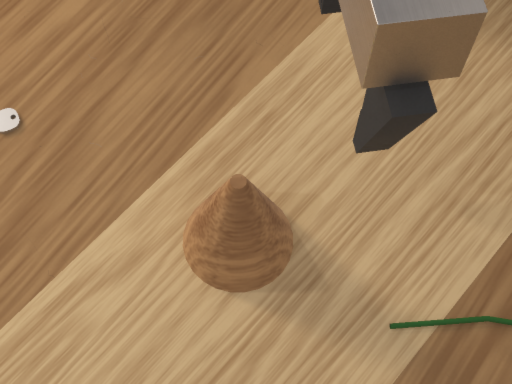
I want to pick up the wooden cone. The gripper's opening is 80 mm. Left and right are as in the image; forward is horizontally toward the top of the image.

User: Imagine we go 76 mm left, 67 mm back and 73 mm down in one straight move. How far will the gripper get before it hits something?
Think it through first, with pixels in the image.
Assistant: Path of the gripper's tip: (351, 73) to (207, 245)
Height above the table: 152 mm to 79 mm
Nothing is in the way.
Answer: All the way
